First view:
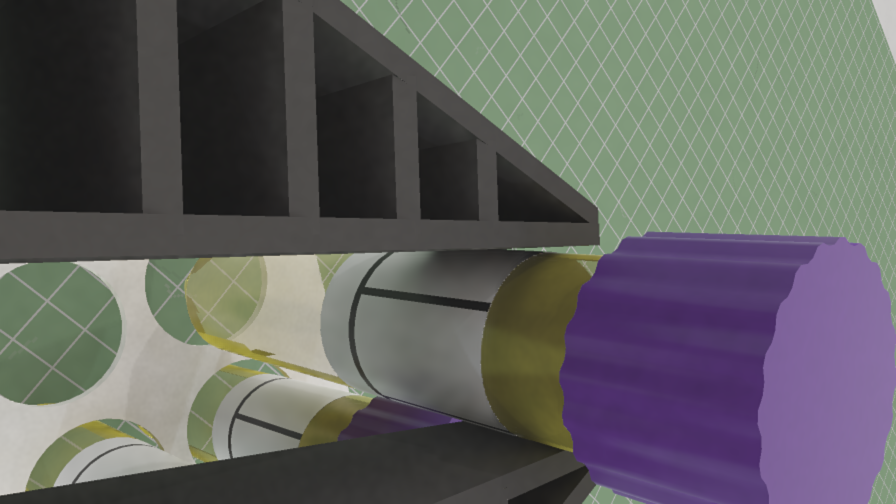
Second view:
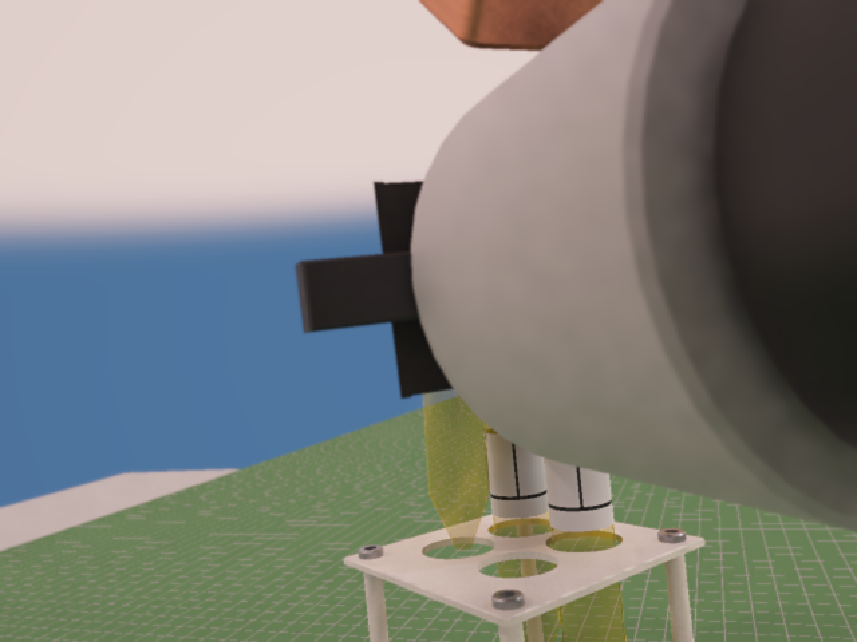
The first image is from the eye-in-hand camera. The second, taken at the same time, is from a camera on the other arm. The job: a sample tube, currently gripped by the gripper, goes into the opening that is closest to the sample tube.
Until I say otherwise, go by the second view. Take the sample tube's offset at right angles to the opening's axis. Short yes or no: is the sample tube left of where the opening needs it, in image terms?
No

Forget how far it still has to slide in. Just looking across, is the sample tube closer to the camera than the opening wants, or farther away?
closer

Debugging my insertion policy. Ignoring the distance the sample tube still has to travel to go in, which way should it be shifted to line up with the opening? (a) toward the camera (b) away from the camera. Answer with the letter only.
b

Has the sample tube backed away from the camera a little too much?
No

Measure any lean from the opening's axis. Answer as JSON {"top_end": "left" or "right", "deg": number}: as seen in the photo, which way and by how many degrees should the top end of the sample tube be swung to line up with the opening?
{"top_end": "left", "deg": 2}
